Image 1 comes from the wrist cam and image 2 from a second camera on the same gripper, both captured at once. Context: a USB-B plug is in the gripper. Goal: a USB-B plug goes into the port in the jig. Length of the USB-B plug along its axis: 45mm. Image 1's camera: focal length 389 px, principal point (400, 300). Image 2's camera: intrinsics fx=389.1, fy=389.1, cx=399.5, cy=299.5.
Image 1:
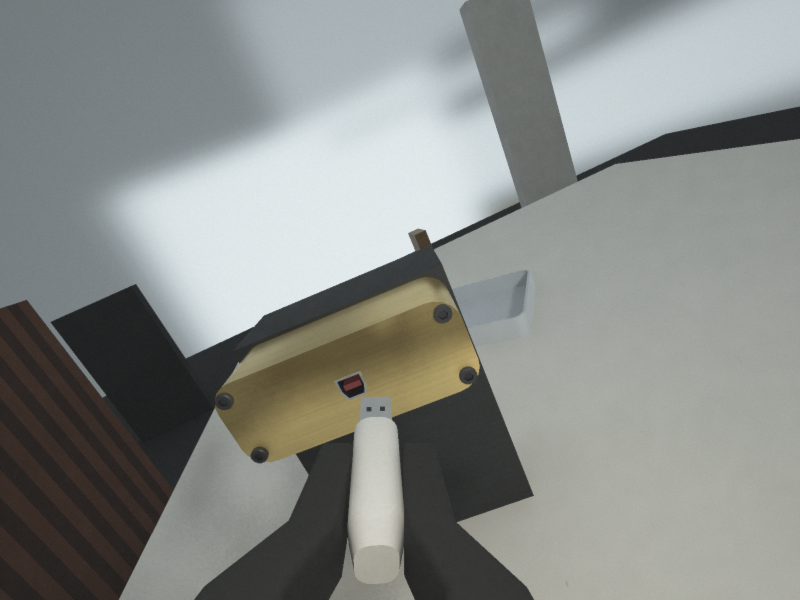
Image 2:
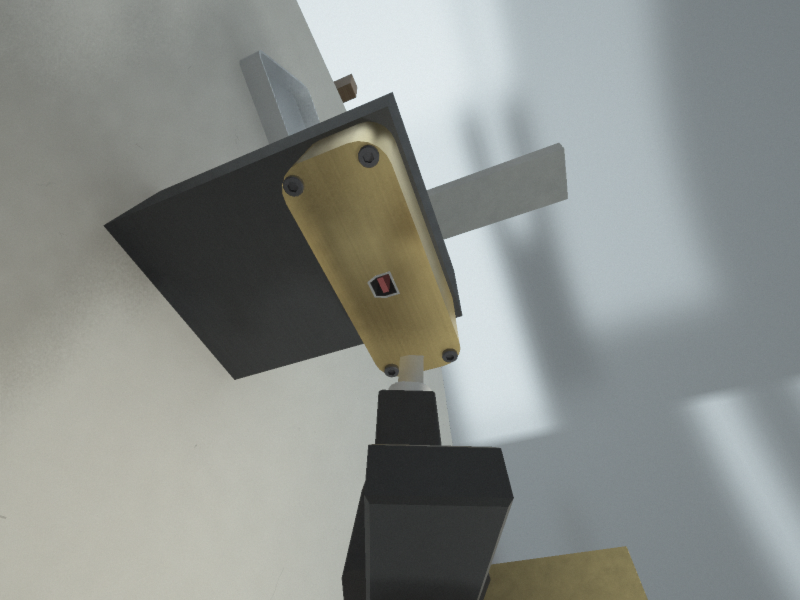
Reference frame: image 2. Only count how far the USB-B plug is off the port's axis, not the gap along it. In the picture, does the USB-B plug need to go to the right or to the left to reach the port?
It needs to go to the left.
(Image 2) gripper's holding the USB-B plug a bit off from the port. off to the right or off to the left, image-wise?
to the right
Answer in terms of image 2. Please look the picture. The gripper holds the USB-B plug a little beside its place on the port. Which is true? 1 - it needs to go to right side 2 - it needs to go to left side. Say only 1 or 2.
2
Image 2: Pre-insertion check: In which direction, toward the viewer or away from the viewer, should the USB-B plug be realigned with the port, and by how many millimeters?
Toward the viewer, 9.5 mm
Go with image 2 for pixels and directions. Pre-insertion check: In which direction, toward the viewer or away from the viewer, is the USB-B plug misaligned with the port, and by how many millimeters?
Away from the viewer, 9.5 mm
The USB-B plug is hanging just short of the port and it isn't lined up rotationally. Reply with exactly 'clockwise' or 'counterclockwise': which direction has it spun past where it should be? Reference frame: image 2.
clockwise
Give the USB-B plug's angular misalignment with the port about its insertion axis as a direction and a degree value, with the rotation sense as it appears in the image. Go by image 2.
clockwise 23 deg
